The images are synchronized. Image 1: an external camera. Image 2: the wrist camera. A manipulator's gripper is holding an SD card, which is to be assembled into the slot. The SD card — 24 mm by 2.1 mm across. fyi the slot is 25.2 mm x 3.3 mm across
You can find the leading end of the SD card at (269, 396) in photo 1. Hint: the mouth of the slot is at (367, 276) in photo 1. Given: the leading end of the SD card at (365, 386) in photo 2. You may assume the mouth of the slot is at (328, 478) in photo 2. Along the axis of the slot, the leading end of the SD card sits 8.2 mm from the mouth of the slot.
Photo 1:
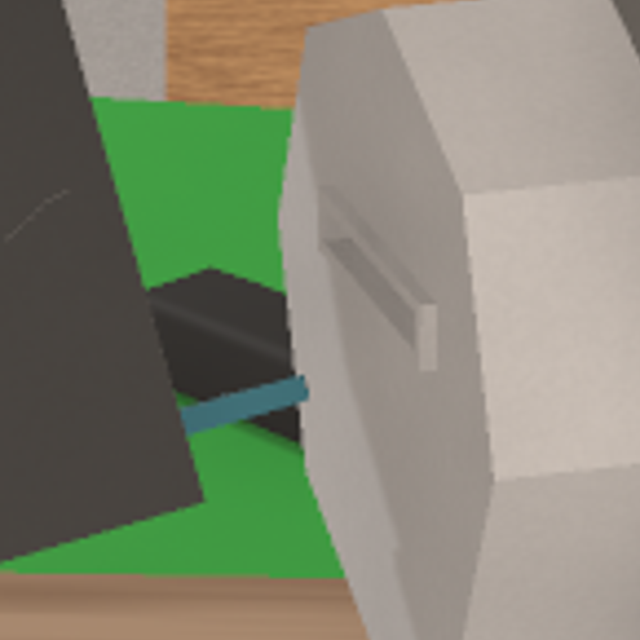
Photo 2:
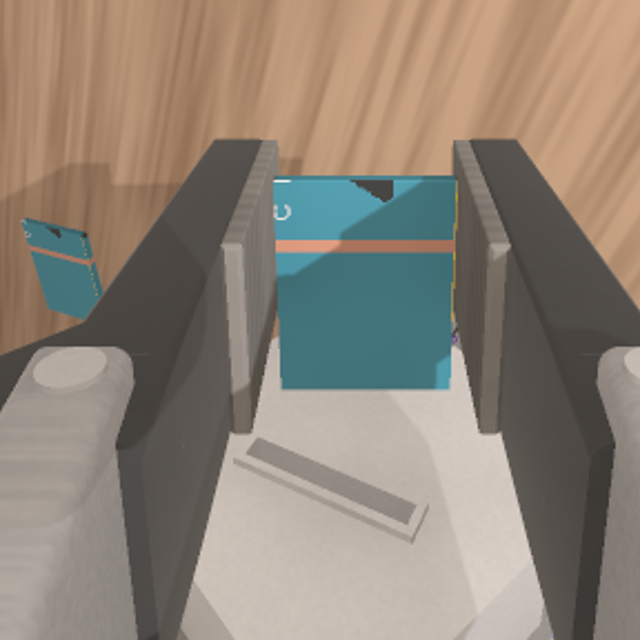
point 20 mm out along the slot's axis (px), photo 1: (133, 302)
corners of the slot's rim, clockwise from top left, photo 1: (322, 205), (415, 314), (415, 351), (322, 241)
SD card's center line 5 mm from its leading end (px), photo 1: (213, 412)
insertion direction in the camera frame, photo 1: [0.98, -0.10, 0.16]
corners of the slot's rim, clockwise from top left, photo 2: (257, 436), (417, 504), (407, 525), (245, 453)
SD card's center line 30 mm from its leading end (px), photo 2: (365, 192)
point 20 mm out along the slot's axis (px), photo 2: (325, 369)
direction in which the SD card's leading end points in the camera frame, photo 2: [0.00, 0.96, 0.29]
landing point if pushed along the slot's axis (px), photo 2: (365, 427)
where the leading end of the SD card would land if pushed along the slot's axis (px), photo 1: (364, 385)

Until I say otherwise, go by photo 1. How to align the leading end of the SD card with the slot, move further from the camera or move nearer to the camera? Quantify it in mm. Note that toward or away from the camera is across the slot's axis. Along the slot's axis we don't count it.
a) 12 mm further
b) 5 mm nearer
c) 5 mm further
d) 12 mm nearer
b

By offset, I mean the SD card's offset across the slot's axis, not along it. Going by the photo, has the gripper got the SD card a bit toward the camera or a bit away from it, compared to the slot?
A bit away from the camera, 5 mm.

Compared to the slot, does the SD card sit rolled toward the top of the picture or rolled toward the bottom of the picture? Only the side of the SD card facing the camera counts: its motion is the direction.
up

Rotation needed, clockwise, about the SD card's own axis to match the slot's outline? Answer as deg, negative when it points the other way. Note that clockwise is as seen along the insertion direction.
+26

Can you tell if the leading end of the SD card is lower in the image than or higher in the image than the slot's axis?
lower

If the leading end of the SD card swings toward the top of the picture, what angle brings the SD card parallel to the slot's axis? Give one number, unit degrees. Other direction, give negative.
-10

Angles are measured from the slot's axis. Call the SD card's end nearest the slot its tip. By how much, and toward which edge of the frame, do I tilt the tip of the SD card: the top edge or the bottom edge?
10° toward the bottom edge

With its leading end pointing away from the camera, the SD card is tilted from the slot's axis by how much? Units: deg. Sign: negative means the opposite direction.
+1
